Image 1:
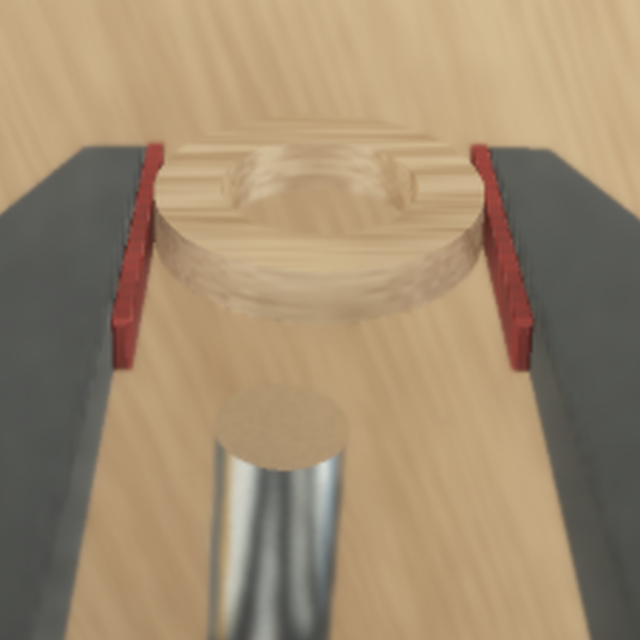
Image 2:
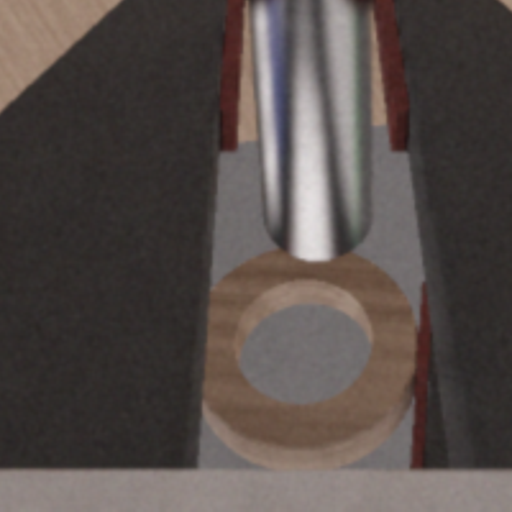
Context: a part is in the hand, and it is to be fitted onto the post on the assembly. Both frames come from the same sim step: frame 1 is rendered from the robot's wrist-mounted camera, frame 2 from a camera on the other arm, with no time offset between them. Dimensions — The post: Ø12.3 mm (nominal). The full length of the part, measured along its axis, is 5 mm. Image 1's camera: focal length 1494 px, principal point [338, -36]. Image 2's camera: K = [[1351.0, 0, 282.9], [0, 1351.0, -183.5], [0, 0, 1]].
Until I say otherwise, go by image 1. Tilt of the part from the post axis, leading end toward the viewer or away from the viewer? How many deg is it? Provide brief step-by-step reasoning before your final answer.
Leading end at [318, 235]
10 mm back along its center line: [320, 128]
If it were straight, that would be at [325, 128]
The difference has a component of 0.6 px away from the viewer
At about 5.46 px/mm, that's 0.6 / 5.46 = 0.1 mm
Its rear end leans asin(0.1 / 10) = 1° that way, so its leading end points toward the viewer
=> toward, 1°
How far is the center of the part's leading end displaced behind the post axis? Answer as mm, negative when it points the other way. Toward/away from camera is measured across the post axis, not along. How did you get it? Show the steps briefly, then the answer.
Image 1: leading end at [318, 235], post at [281, 425]
Image 2: leading end at [303, 339], post at [318, 213]
Let g be the gap along the axis, d the offset away from image 1's camera, and s the offset to the right in image 1
s ≈ 2.2 mm
In image 1 it looks 15.5 mm out along the axis: 0.79 g + 0.61 d - 0.01 s = 15.5
In image 2 it looks 14.3 mm out along the axis: 0.62 g - 0.78 d - 0.09 s = 14.3
Solving: g = 21.1 mm, d = -1.8 mm
=> -1.8
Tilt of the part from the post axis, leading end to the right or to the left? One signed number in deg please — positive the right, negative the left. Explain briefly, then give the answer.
Leading end at [318, 235]
10 mm back along its center line: [320, 128]
If it were straight, that would be at [325, 128]
The difference has a component of 5.3 px to the left
At about 12.22 px/mm, that's 5.3 / 12.22 = 0.4 mm
Its rear end leans asin(0.4 / 10) = 2° that way, so its leading end points to the right
=> 2
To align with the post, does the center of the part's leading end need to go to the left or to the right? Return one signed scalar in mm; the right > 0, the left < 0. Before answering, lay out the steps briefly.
Leading end at [318, 235], post at [281, 425]
Gap along the axis ≈ 20.9 mm
Pushed straight on, it lands at [305, 440]
Its miss has a component of 24.2 px to the right
Scale that way ≈ 11.17 px/mm
Offset = 24.2 / 11.17 = 2.2 mm
=> -2.2
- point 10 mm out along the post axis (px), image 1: [287, 331]
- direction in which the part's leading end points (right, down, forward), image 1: [-0.02, 0.94, 0.34]
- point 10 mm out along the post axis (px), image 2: [320, 269]
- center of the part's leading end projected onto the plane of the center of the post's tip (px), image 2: [297, 226]
